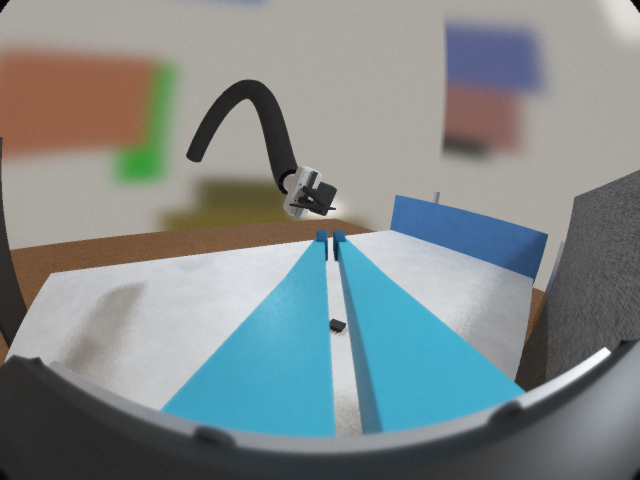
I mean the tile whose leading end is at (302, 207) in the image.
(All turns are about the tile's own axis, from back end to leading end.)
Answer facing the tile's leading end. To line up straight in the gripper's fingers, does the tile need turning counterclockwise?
no
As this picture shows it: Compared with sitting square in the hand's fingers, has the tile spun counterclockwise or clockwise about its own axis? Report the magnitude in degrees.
counterclockwise, 16°
